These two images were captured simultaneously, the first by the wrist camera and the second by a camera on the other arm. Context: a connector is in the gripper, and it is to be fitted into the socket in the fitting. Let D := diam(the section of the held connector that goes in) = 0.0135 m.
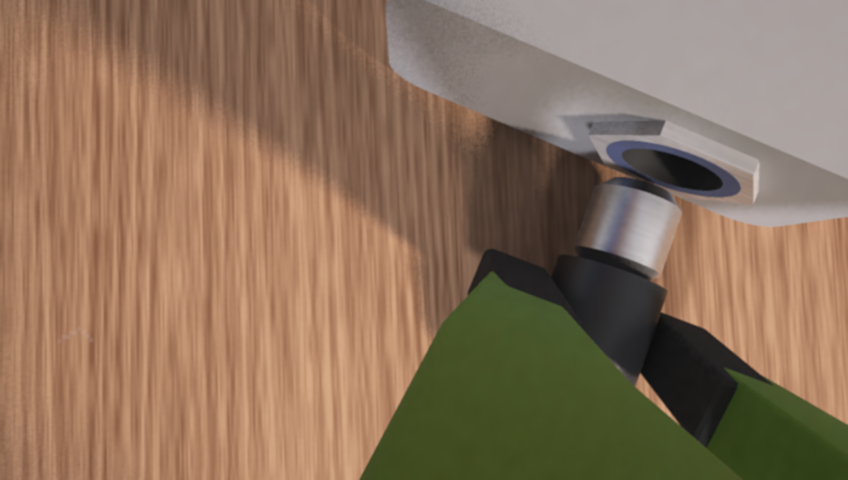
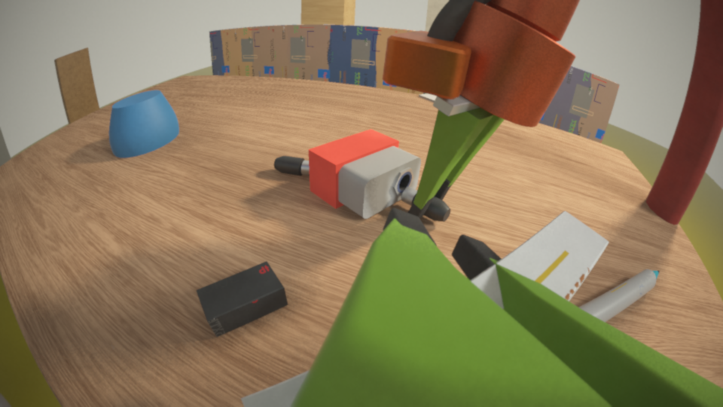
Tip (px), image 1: (641, 188)
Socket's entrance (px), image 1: (670, 169)
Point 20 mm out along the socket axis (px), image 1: (618, 302)
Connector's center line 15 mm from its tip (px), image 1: (609, 280)
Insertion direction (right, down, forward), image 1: [0.39, -0.92, 0.07]
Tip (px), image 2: (404, 193)
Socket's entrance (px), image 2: (404, 182)
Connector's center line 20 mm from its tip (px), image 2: (424, 203)
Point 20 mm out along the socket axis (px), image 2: (424, 193)
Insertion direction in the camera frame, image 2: [-0.69, -0.44, 0.57]
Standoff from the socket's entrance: 1.4 mm
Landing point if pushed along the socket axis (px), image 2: (403, 192)
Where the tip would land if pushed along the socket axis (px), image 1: (644, 180)
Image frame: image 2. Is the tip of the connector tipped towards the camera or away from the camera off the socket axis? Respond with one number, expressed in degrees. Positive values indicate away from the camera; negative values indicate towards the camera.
-2
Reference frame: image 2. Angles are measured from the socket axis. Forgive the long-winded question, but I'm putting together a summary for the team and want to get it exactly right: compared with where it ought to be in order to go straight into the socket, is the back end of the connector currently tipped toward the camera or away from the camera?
Away
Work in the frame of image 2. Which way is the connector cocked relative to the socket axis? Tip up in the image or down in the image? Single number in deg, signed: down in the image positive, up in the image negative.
+2
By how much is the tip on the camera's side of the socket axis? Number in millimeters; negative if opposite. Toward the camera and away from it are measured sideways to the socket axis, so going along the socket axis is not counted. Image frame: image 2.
-5.7
